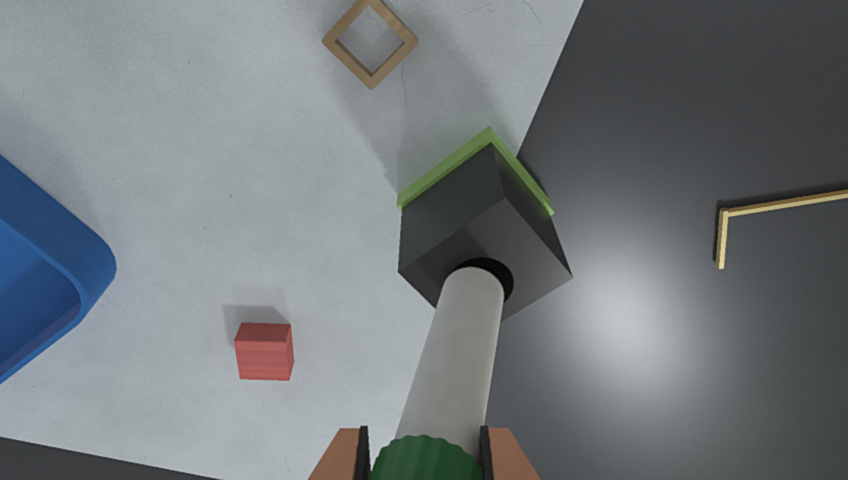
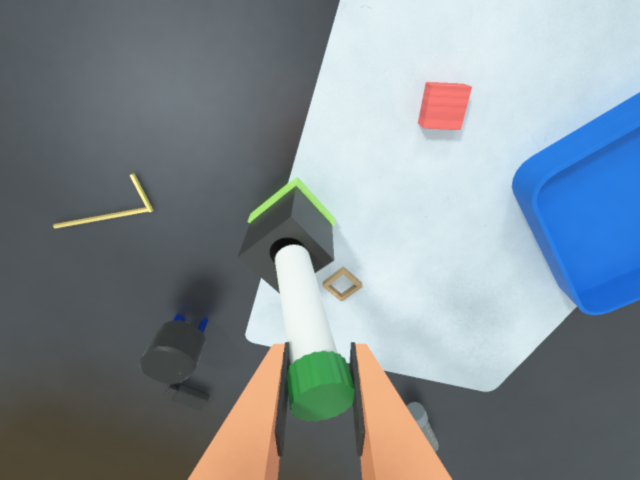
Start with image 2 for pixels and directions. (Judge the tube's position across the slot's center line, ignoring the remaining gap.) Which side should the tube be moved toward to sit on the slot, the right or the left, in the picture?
left
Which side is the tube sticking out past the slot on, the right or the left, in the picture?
right
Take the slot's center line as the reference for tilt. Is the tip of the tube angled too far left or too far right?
Too far left
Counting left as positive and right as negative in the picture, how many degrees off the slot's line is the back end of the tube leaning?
-12°
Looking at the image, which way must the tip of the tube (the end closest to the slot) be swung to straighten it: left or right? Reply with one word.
right
